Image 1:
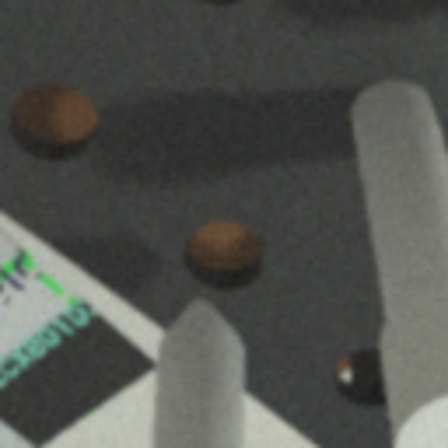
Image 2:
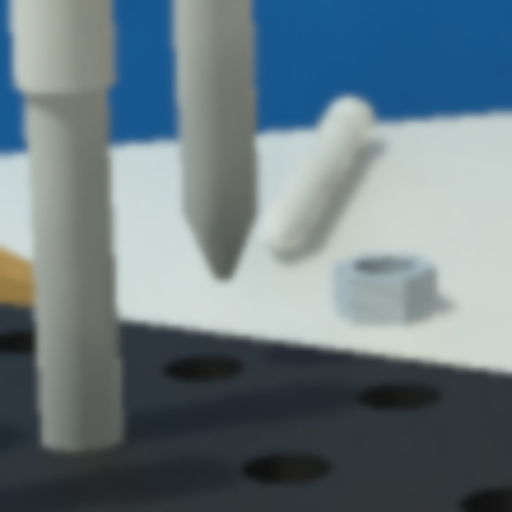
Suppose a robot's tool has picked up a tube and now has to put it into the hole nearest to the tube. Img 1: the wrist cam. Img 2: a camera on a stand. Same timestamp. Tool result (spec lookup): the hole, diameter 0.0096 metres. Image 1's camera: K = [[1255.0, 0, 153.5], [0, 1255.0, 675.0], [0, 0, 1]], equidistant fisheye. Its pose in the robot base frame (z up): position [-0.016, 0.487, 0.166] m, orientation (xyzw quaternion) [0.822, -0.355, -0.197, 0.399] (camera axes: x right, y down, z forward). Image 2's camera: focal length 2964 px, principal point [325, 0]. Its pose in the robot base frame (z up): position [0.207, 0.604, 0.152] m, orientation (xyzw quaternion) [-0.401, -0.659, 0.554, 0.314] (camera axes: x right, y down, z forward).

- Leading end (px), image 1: [201, 307]
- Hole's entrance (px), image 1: [225, 256]
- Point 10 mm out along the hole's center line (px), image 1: [226, 307]
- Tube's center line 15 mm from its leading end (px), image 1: [199, 396]
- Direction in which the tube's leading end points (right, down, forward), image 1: [0.04, -0.80, 0.60]
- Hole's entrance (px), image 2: [203, 368]
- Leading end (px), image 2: [223, 278]
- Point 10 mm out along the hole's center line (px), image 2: [200, 285]
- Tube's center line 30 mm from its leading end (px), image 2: [213, 24]
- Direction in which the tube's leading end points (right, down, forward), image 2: [0.03, 0.98, 0.19]
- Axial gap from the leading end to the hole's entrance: 10.6 mm
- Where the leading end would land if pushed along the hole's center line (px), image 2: [226, 366]
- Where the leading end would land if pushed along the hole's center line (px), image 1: [202, 254]

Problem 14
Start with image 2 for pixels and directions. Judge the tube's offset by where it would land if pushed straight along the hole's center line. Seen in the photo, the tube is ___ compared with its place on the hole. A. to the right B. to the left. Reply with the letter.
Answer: A

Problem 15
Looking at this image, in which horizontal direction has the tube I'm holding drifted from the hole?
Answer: To the right.

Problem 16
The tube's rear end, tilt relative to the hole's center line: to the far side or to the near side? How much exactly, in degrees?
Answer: 0°

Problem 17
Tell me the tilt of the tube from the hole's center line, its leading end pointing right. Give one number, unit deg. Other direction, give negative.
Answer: 0

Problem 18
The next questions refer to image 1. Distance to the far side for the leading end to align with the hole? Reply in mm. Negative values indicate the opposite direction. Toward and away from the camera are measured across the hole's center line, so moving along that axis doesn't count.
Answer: +0.3

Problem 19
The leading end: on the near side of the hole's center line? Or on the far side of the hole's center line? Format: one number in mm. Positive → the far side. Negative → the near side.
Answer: -0.3
